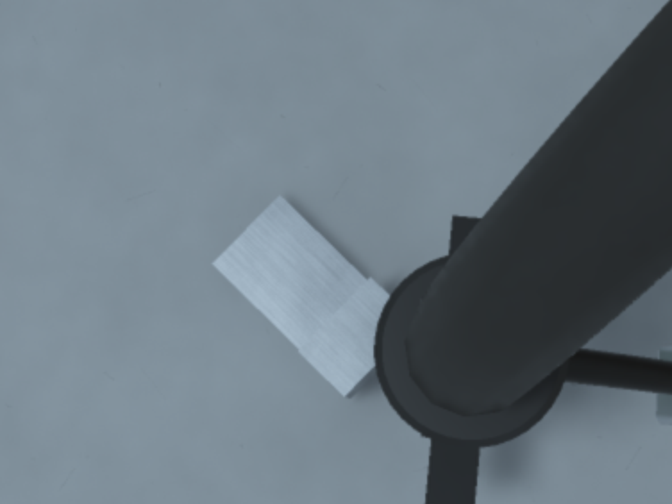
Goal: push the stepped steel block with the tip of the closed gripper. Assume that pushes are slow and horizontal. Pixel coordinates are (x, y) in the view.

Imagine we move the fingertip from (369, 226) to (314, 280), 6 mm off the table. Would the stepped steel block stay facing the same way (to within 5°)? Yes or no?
No
